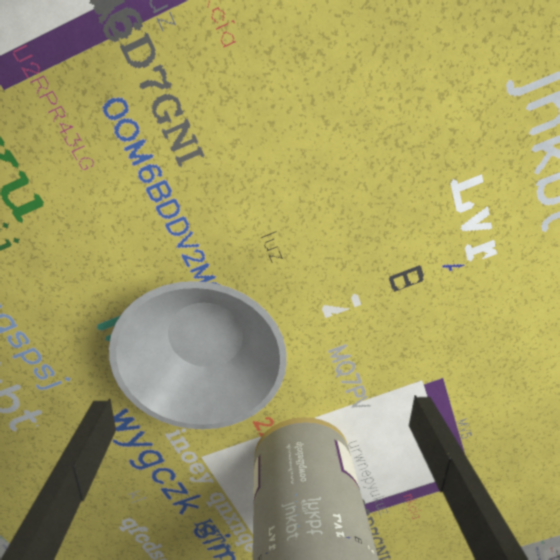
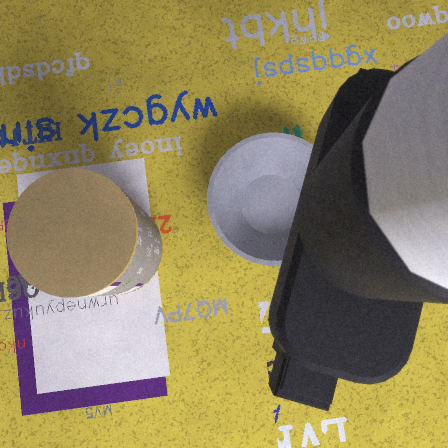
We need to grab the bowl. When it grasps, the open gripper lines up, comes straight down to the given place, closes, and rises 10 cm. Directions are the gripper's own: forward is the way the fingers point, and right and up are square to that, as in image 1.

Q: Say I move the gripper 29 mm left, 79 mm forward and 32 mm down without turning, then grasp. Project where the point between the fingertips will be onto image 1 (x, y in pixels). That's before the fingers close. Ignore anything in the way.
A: (211, 360)

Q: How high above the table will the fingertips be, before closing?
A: 17 mm

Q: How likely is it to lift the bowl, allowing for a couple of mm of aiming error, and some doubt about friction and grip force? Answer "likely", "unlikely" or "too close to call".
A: likely
